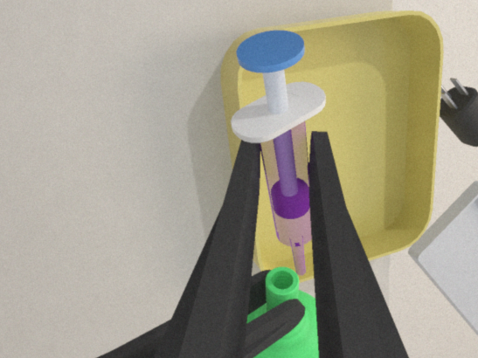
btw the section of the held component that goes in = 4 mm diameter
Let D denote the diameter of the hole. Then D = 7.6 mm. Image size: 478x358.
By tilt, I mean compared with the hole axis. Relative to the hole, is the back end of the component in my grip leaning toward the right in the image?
No
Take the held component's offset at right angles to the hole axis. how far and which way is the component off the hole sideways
6 mm right
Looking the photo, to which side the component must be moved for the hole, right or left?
Left
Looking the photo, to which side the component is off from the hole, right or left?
Right
